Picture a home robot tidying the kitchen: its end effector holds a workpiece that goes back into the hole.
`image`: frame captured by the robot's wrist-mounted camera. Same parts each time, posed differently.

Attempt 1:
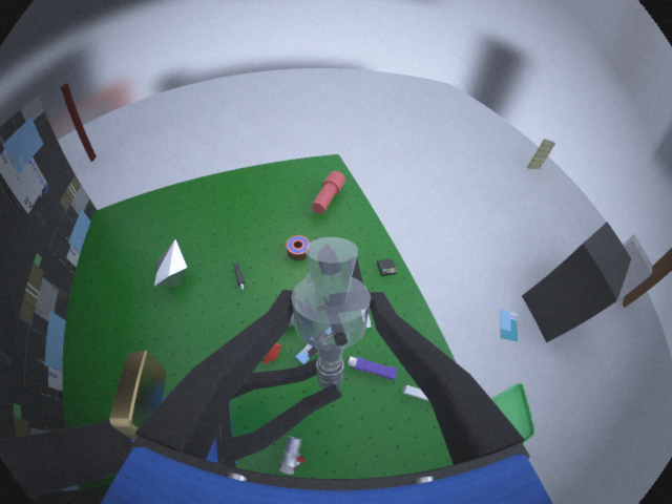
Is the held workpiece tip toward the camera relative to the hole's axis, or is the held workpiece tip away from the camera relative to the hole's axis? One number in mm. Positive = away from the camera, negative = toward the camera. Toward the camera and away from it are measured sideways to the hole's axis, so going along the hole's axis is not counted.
0.0
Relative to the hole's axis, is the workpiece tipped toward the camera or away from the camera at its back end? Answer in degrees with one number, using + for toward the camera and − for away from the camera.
0
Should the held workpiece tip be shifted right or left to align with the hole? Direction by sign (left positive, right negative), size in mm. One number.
0.0
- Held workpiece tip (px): [330, 363]
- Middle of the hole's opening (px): [330, 363]
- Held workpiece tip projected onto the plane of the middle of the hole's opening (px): [330, 363]
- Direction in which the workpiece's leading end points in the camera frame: [-0.02, 0.86, 0.50]
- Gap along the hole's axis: 0.6 mm

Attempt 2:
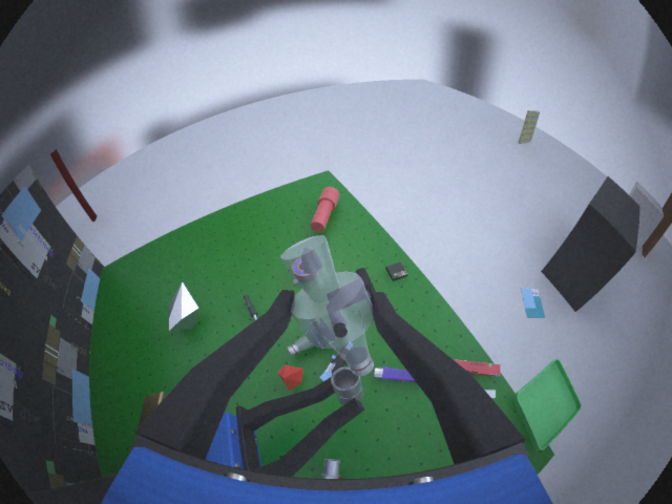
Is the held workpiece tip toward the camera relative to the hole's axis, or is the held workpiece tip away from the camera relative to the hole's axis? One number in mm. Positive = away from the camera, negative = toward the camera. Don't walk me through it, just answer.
3.3
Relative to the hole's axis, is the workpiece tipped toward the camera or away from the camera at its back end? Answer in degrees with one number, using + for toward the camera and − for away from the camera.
-6
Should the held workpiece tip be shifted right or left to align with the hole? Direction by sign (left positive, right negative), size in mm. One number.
12.9
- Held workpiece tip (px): [363, 367]
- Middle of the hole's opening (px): [345, 377]
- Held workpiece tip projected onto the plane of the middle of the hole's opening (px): [363, 369]
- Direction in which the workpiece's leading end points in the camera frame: [0.37, 0.86, 0.34]
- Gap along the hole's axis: 2.8 mm

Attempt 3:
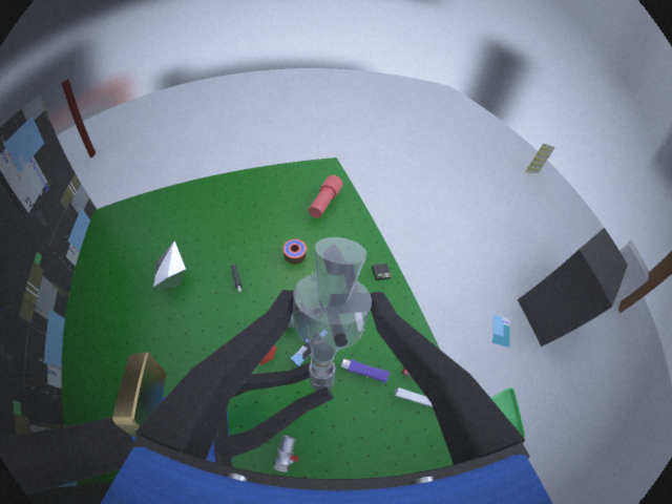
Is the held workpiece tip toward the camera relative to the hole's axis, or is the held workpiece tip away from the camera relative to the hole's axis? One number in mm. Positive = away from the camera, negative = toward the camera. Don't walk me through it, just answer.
-3.2
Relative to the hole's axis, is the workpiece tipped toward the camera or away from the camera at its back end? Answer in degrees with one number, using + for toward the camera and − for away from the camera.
0
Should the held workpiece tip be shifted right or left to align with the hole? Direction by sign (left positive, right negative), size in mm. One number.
-0.5
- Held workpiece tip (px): [321, 362]
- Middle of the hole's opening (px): [322, 367]
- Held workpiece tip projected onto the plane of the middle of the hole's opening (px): [321, 371]
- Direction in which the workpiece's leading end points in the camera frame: [-0.14, 0.86, 0.50]
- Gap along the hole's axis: 11.5 mm

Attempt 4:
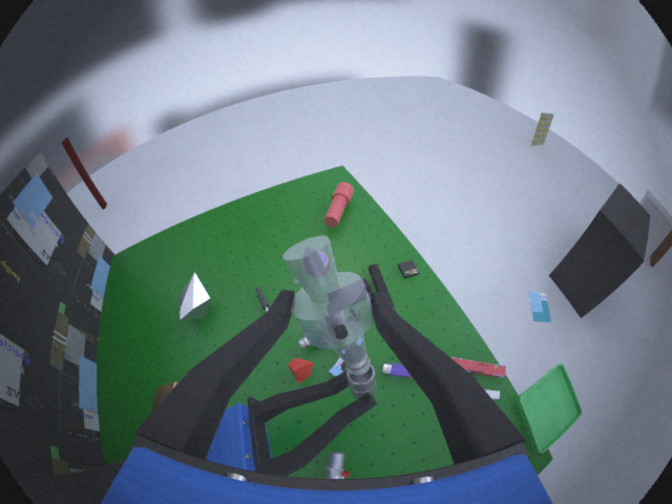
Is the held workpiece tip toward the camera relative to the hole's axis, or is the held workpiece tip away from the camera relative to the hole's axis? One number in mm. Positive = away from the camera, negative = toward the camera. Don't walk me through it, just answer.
1.6
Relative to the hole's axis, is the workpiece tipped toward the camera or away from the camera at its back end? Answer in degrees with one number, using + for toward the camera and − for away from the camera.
-4
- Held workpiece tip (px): [359, 366]
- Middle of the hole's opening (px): [360, 372]
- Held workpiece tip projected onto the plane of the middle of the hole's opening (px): [360, 370]
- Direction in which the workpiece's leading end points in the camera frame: [0.33, 0.86, 0.37]
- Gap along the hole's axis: 4.8 mm

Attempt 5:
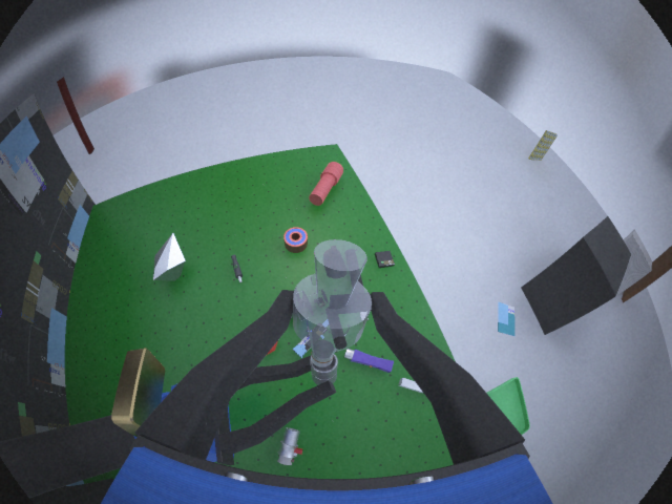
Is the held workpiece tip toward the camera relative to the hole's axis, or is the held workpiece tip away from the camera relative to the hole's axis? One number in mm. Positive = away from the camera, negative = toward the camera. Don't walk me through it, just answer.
1.3
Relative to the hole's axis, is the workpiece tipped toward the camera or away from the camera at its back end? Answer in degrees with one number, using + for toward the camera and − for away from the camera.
2
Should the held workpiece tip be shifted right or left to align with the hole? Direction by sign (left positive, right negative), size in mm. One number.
-1.5
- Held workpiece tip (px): [321, 358]
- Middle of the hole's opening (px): [323, 360]
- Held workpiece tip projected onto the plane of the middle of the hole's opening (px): [321, 359]
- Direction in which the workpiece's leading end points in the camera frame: [-0.14, 0.82, 0.56]
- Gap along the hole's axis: 1.4 mm

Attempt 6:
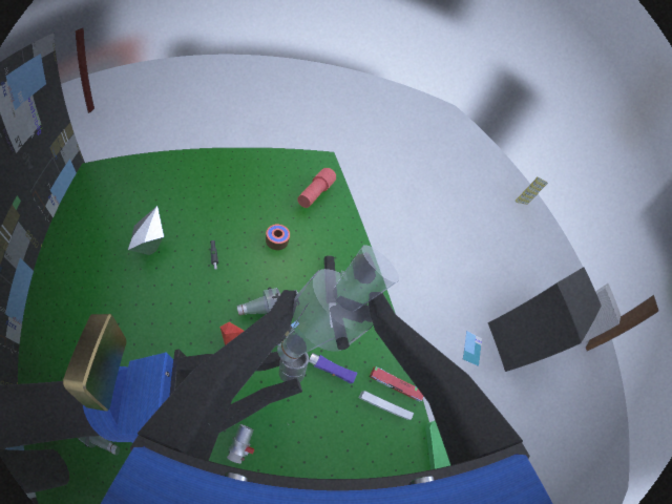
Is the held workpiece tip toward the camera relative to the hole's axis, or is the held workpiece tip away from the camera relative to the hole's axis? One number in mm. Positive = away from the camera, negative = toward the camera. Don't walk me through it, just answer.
0.2
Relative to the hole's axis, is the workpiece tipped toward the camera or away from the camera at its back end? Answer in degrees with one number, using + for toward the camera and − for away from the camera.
0
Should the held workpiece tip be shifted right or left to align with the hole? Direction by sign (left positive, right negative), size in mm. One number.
-5.6
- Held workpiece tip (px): [287, 352]
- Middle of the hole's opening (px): [294, 357]
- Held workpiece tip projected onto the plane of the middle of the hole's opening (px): [286, 355]
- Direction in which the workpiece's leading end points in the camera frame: [-0.60, 0.69, 0.41]
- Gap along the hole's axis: 3.0 mm

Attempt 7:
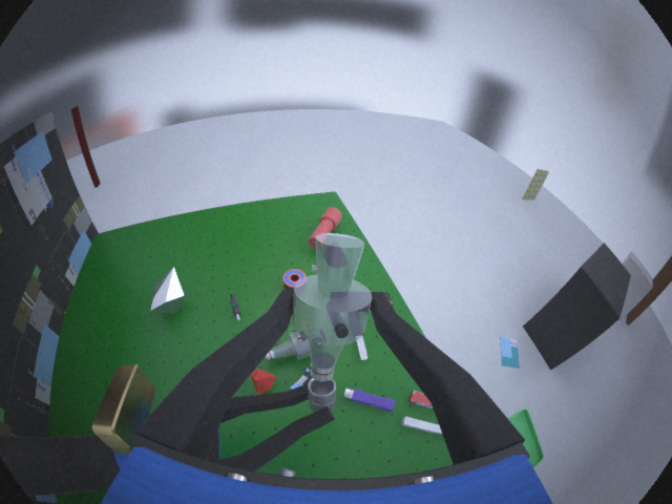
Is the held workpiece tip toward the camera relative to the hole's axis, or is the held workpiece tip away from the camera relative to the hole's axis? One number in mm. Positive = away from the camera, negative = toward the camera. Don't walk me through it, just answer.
2.1
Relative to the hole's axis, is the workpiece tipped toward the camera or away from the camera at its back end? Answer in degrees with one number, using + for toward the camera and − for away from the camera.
-2
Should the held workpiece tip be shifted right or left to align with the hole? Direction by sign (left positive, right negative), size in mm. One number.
0.0
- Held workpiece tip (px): [321, 373]
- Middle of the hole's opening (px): [321, 385]
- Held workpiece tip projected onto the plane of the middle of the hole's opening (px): [321, 383]
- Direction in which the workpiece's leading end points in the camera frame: [-0.13, 0.94, 0.31]
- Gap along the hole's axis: 10.2 mm

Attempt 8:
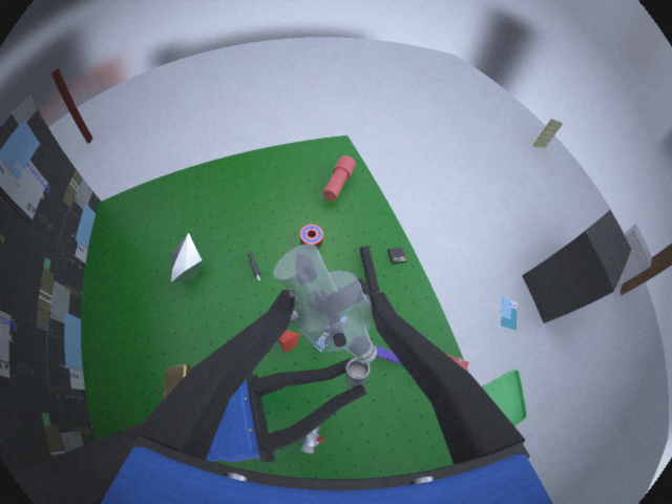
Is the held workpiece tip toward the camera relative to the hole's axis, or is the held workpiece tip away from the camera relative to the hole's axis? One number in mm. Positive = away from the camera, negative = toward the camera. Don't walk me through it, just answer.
-3.2
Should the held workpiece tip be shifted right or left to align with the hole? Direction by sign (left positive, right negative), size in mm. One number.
3.9
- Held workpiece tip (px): [367, 354]
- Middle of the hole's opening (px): [358, 368]
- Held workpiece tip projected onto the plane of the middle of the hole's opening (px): [362, 372]
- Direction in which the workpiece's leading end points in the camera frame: [0.45, 0.73, 0.51]
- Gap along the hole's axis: 31.6 mm
